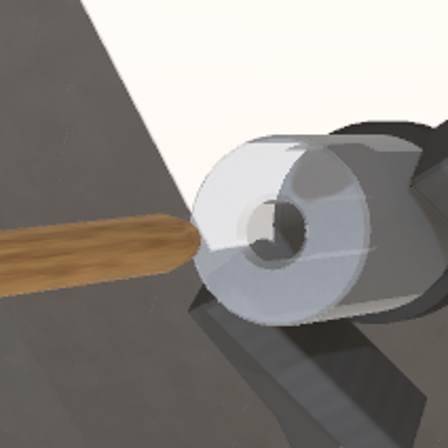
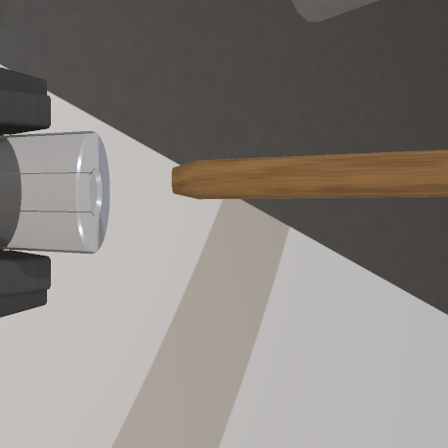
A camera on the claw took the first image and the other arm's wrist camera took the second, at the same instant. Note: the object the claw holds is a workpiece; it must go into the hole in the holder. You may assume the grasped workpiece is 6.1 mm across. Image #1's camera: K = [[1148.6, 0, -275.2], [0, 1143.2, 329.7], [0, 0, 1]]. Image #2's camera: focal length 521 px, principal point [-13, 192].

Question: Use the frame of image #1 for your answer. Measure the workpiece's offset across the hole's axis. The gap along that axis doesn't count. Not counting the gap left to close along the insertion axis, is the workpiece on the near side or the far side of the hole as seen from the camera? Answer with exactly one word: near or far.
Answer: far
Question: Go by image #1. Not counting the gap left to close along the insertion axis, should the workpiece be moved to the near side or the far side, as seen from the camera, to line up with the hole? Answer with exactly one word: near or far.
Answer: near
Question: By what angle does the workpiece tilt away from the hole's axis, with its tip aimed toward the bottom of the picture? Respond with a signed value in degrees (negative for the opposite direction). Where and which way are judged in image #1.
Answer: -2
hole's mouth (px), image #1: [271, 231]
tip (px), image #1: [183, 240]
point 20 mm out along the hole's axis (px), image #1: [151, 241]
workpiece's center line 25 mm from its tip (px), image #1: [11, 262]
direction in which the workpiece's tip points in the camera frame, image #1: [0.84, -0.12, 0.52]
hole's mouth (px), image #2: [96, 192]
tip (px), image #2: [173, 180]
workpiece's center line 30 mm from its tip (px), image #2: [411, 174]
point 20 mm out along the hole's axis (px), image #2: [226, 192]
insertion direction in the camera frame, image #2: [-0.89, 0.00, 0.45]
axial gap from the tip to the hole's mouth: 12.3 mm
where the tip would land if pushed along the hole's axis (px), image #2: [97, 181]
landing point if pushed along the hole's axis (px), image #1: [254, 234]
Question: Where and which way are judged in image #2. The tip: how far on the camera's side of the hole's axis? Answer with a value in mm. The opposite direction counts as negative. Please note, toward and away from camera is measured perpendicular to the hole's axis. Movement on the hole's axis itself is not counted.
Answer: -0.8
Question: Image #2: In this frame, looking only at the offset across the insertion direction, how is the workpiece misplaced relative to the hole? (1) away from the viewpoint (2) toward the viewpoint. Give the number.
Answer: 1
